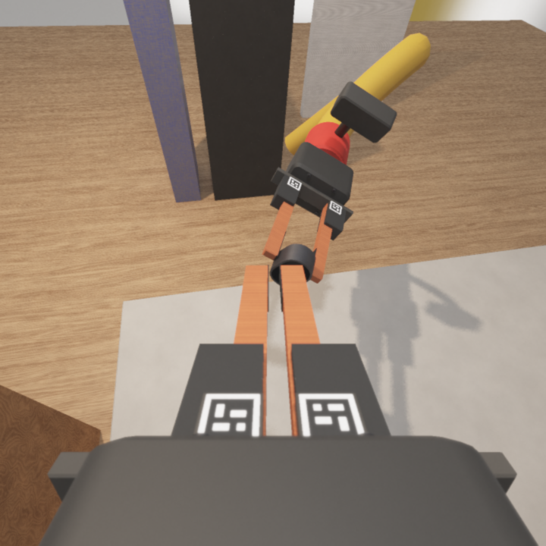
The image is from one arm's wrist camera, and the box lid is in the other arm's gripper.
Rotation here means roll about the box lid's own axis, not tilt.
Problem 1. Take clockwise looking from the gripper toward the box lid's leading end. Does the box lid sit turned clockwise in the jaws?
No

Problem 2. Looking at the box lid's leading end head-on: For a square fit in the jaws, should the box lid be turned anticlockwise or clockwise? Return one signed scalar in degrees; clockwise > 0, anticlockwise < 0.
-17

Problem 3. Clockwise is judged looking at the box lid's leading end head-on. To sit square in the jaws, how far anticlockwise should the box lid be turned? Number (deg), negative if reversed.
+17
